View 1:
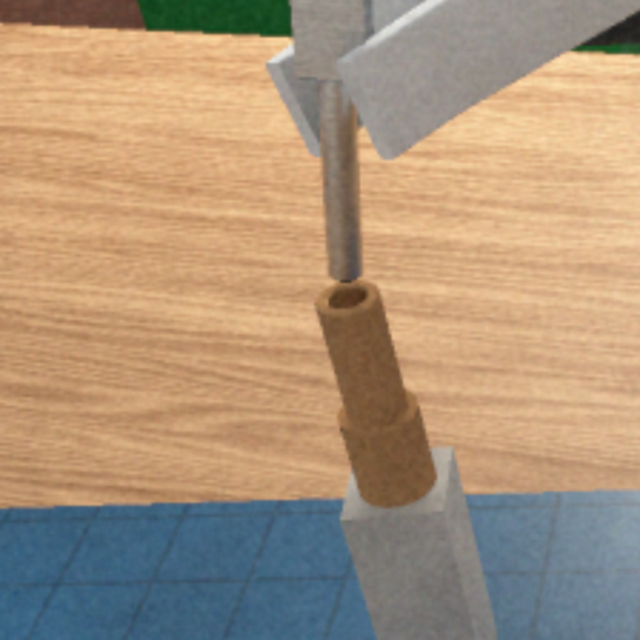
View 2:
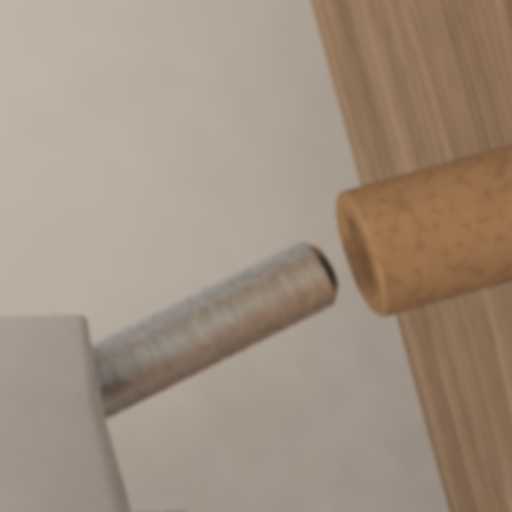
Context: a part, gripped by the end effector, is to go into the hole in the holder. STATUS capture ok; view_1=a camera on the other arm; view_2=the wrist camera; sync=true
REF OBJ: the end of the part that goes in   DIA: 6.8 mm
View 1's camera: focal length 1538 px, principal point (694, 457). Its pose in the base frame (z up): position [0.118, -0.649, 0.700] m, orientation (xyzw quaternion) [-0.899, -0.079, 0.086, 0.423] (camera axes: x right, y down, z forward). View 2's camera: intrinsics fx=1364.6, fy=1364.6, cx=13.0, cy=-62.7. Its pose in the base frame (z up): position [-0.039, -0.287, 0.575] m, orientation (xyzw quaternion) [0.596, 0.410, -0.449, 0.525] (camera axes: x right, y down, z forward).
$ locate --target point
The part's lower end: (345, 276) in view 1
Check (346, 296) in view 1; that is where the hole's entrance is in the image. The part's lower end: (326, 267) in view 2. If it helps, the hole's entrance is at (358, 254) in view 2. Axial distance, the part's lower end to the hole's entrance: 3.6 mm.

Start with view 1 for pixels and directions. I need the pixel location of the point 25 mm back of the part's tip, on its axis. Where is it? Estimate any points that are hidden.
(340, 156)
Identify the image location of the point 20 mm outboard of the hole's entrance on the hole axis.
(321, 205)
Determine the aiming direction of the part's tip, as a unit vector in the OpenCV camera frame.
[-0.09, 0.81, 0.59]
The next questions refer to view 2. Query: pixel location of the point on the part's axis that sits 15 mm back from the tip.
(189, 336)
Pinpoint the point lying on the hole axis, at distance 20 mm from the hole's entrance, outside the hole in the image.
(162, 309)
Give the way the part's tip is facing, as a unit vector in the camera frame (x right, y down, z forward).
[0.90, -0.40, 0.15]
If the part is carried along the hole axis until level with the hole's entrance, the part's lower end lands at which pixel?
(362, 257)
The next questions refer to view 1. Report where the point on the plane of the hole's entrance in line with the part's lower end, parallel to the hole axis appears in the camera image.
(350, 293)
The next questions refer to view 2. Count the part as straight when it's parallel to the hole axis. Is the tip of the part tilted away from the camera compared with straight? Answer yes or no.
yes
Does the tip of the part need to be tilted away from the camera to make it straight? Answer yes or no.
no
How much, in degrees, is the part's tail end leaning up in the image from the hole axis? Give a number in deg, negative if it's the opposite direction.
-10
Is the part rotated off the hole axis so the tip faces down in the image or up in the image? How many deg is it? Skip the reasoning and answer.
10° up
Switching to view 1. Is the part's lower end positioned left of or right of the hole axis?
right
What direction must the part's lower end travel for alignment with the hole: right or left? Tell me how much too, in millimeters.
0.8 mm left
